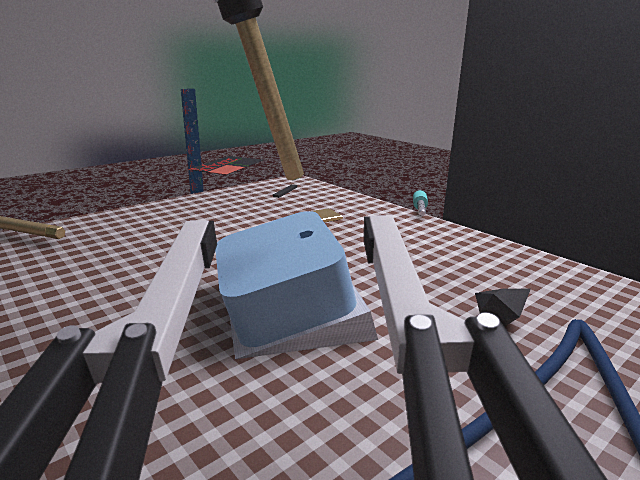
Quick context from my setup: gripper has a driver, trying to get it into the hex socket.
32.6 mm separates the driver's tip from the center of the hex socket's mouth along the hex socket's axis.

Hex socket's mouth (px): (305, 234)
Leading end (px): (295, 177)
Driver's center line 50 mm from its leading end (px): (264, 78)
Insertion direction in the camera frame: [0.23, 0.87, 0.43]
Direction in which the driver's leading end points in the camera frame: [0.27, 0.86, 0.44]
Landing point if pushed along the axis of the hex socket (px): (311, 233)
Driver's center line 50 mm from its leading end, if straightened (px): (268, 77)
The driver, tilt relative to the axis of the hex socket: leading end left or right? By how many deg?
Right, 2.4°
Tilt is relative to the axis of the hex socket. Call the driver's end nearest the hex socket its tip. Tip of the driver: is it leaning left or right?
Right.
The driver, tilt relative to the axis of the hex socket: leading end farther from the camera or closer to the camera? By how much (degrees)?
Farther, 1.1°
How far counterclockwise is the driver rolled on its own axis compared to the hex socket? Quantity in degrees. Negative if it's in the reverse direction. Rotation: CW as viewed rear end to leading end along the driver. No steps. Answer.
-4.6
